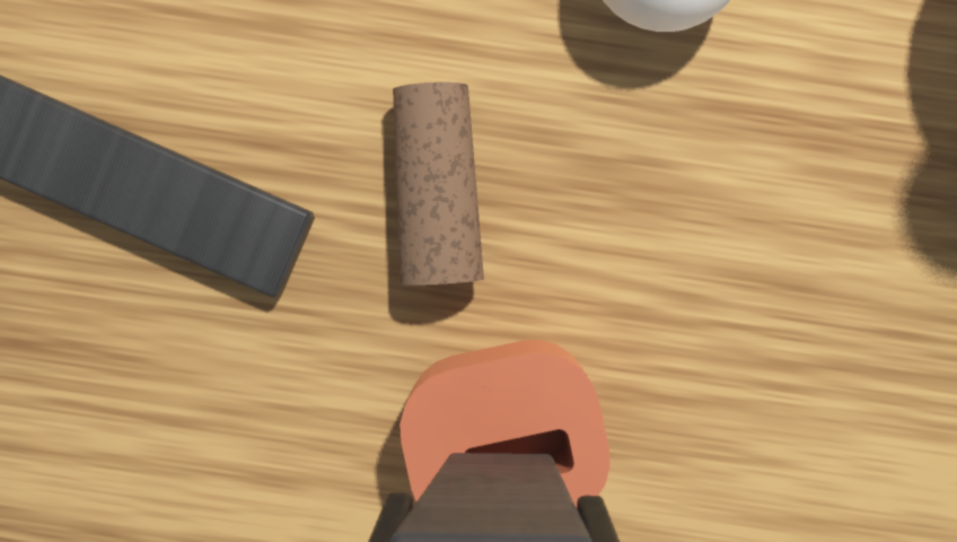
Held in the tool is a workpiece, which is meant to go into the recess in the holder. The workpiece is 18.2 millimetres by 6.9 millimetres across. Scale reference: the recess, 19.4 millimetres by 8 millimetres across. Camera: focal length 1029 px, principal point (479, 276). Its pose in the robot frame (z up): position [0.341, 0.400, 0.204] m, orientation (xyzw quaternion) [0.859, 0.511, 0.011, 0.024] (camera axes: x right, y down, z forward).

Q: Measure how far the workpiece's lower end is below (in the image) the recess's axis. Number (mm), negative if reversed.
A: 1
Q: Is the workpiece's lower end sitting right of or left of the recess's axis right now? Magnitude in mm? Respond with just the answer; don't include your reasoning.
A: 3 mm left
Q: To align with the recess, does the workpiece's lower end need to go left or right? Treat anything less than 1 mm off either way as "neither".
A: Right
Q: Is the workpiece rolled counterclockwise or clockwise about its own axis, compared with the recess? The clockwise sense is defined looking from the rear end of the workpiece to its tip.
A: Clockwise
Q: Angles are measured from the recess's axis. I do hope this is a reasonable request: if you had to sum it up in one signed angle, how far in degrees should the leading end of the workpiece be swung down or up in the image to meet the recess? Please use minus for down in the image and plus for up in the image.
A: +8°
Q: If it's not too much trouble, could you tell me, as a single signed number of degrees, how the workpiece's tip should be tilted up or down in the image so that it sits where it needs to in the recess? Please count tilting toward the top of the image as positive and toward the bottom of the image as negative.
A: +8°
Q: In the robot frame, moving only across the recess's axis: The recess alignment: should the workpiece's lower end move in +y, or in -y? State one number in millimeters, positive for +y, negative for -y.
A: 3
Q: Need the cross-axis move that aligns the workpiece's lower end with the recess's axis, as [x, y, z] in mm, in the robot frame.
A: [1.1, 3.2, 0.0]
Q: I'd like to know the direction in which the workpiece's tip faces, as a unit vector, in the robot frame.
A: [0.13, -0.05, -0.99]
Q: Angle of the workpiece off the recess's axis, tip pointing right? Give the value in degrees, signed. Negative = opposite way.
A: 1
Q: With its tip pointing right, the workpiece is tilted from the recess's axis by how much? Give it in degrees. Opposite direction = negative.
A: 1
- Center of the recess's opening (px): (518, 460)
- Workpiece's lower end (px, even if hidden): (500, 473)
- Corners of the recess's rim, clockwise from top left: (461, 449), (566, 427), (576, 470), (470, 493)
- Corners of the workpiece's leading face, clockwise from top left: (452, 457), (548, 458), (548, 489), (452, 487)
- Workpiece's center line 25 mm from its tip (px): (498, 490)
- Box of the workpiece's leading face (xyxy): [452, 457, 548, 489]
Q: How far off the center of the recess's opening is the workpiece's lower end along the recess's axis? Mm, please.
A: Unclear from nearly end-on: about 0 to 20 mm. A look from the side would settle it.
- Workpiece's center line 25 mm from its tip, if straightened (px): (502, 514)
